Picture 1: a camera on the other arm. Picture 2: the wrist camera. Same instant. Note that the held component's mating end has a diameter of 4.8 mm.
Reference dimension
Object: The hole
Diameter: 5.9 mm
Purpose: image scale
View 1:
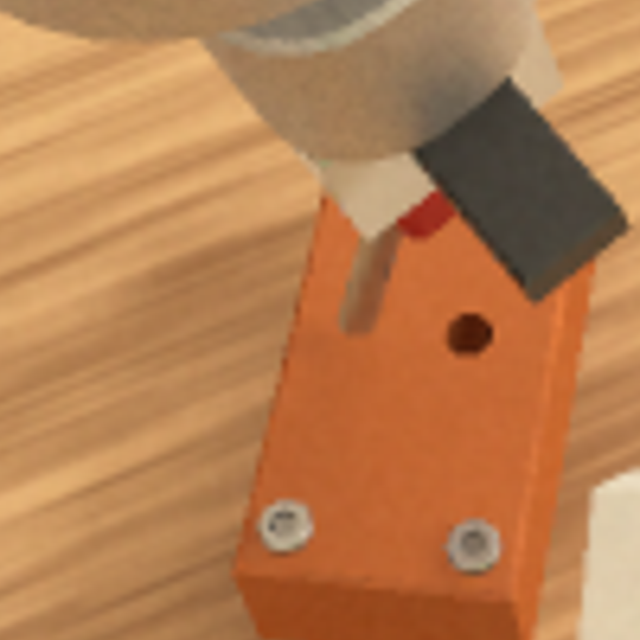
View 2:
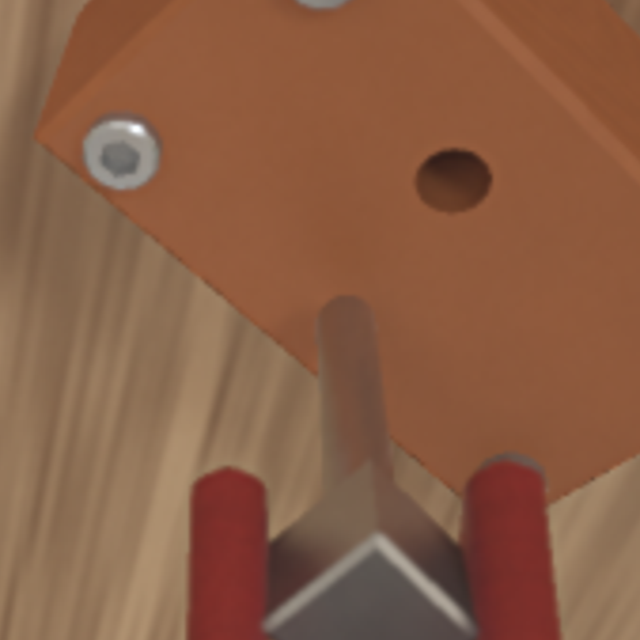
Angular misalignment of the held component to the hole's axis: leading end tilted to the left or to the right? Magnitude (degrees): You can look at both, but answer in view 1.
17° left

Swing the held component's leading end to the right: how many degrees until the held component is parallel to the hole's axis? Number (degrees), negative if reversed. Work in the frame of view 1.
17
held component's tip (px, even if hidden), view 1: [356, 323]
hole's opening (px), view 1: [468, 334]
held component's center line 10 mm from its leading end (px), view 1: [369, 277]
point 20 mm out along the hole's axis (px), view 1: [451, 255]
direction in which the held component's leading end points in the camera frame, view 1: [-0.25, 0.66, 0.70]
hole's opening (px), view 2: [453, 181]
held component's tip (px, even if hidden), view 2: [345, 319]
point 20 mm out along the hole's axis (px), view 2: [443, 337]
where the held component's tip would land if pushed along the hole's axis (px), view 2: [349, 288]
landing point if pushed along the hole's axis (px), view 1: [361, 339]
